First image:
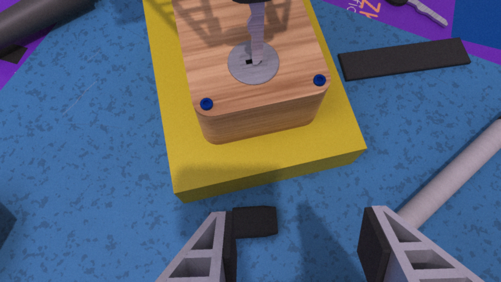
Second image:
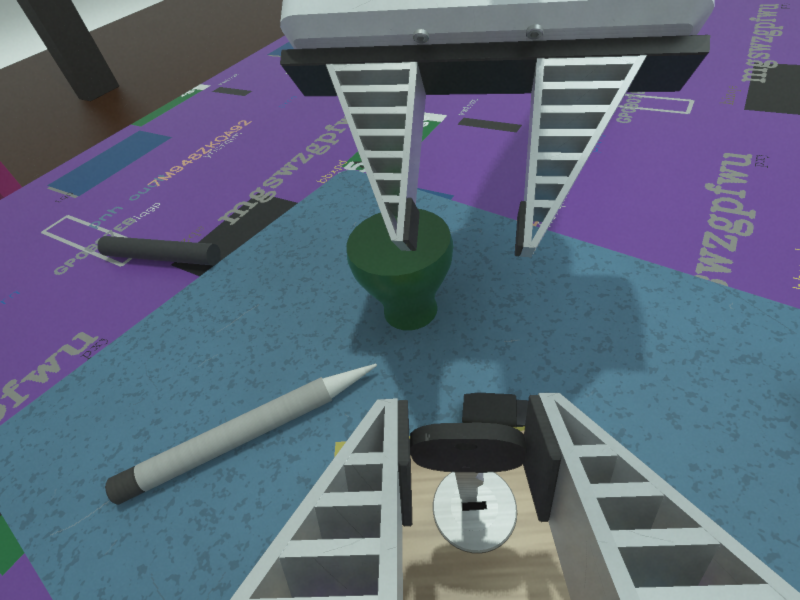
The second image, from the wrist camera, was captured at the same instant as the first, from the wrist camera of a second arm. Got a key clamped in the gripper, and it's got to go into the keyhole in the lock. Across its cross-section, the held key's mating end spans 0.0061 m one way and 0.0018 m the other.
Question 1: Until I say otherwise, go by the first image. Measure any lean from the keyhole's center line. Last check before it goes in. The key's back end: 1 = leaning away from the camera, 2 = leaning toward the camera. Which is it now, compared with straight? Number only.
1
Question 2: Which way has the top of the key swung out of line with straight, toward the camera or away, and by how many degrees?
Away from the camera, 8.3°
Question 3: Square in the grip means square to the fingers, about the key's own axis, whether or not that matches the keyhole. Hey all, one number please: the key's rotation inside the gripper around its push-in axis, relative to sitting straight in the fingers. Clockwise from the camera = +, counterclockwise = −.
4.4°
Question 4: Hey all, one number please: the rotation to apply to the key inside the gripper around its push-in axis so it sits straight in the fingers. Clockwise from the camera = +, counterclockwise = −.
-4.4°
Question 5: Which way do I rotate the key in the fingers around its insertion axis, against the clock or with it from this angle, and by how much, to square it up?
Against the clock, 4.4°
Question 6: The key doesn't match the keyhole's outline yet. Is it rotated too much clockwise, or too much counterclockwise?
It's rotated too much clockwise.
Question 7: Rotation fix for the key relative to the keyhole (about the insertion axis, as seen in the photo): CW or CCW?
CCW
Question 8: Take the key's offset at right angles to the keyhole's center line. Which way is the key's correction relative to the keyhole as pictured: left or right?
Left
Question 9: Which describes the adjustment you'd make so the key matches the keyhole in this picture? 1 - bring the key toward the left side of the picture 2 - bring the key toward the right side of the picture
1
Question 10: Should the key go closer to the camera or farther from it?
Farther
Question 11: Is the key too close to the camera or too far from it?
Too close
